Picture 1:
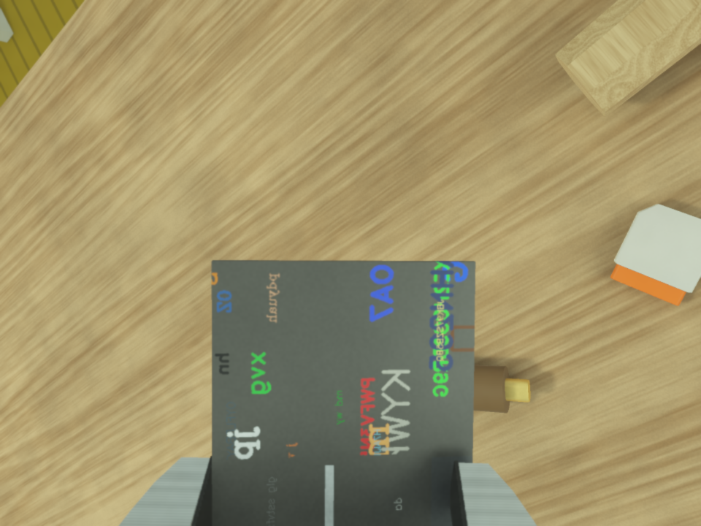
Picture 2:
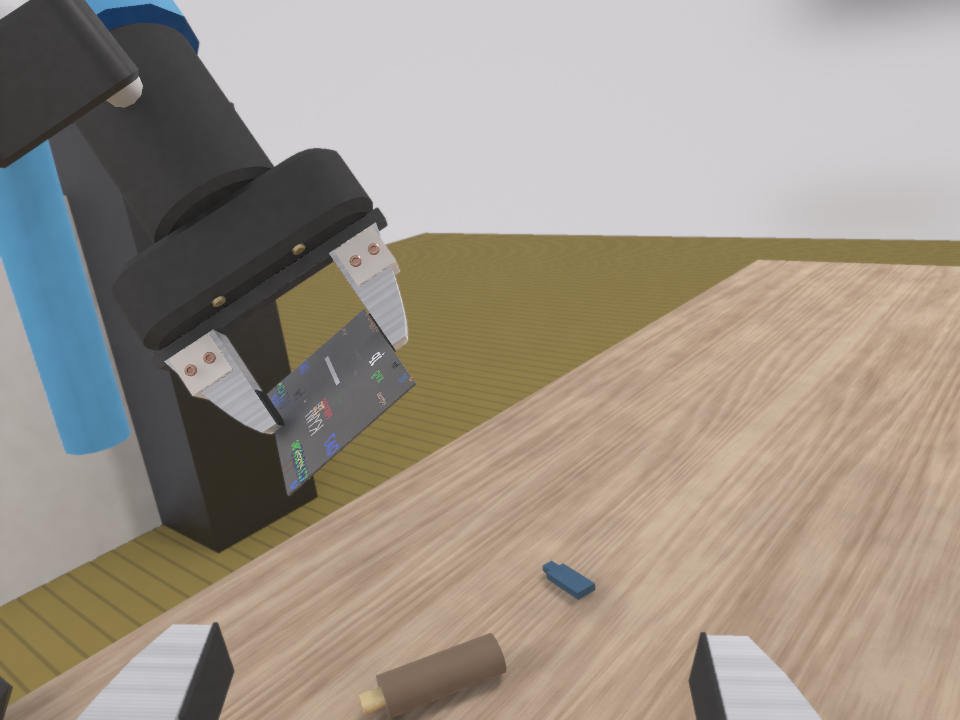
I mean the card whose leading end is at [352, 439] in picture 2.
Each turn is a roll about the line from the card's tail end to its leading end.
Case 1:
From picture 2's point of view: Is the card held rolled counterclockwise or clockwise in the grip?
Counterclockwise

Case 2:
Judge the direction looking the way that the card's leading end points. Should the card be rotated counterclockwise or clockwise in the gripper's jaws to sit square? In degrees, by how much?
Counterclockwise, 8°

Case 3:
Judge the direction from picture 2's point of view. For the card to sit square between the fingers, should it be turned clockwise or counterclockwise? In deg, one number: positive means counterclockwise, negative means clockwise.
-8

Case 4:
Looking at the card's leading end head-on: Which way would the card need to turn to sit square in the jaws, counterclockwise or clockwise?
Clockwise
